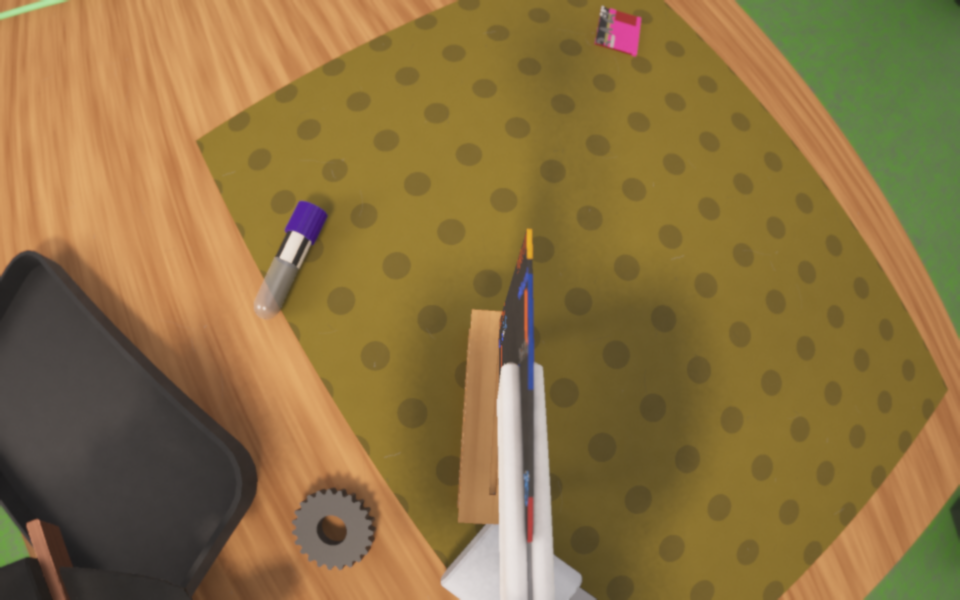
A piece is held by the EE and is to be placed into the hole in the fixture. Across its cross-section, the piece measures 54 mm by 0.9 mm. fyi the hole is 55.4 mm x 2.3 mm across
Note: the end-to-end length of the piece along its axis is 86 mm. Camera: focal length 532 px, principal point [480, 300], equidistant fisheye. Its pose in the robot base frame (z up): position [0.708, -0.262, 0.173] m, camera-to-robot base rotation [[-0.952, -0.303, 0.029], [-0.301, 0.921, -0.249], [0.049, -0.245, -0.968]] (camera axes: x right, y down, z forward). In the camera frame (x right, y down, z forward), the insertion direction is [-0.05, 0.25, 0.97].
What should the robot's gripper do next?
Twist the piece 3 degrees clockwise, as seen from its tail end. Move the piece 3.8 mm toward the bottom of the picture. Then slide it straight in.
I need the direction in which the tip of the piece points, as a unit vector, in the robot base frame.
[-0.02, -0.02, -1.00]
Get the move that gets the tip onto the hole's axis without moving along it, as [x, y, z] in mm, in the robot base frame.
[-1.0, 3.7, 0.0]
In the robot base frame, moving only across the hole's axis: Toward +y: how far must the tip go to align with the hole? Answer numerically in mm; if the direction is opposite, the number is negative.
3.7
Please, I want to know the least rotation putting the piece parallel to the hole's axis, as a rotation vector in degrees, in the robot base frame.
[1, -1, 0]
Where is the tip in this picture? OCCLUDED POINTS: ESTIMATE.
[500, 402]
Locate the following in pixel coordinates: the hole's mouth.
[497, 414]
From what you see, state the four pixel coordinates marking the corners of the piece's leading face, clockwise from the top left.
[499, 325], [501, 325], [501, 480], [498, 480]
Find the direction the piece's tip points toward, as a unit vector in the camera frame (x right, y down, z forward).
[-0.02, 0.23, 0.97]
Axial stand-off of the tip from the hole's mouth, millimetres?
Can't tell exactly when looking along the axis: roughly 2 to 21 mm. A look from the side would help.
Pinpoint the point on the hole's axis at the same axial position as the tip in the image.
[499, 413]
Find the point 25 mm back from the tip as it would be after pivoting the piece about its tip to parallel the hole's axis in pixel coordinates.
[508, 397]
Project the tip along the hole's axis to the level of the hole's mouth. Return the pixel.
[498, 403]
